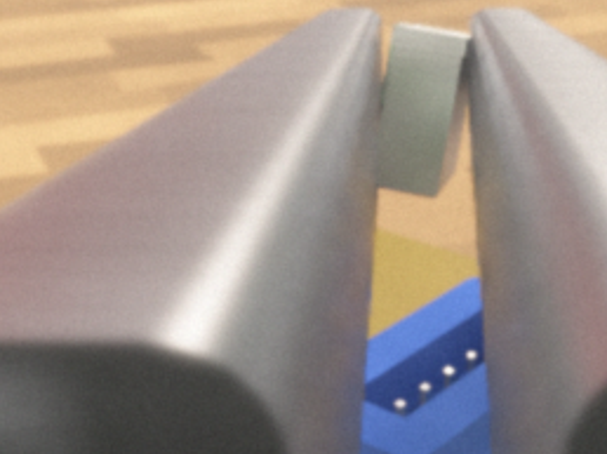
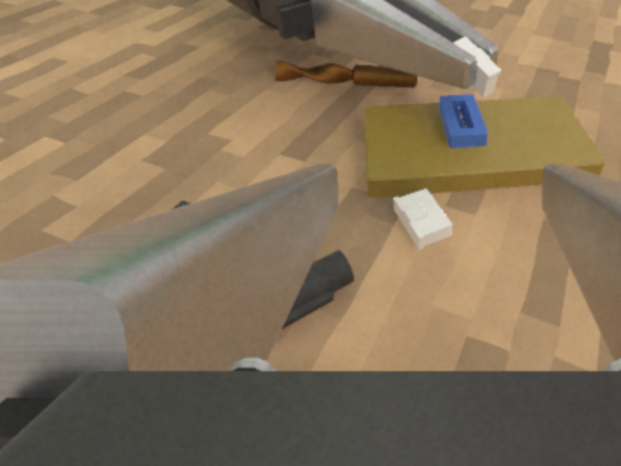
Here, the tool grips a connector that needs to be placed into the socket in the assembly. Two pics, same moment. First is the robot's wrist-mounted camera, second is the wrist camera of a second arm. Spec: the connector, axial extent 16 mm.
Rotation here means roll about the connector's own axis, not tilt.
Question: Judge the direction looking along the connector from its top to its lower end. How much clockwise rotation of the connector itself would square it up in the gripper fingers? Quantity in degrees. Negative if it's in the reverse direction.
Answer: -6

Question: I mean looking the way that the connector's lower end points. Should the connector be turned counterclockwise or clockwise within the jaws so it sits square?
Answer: Counterclockwise

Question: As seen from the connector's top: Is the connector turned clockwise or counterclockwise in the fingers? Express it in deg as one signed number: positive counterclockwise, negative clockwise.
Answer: -6

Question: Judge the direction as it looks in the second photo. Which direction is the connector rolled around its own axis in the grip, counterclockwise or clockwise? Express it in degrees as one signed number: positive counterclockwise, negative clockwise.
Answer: -6

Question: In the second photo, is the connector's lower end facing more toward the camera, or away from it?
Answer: Away
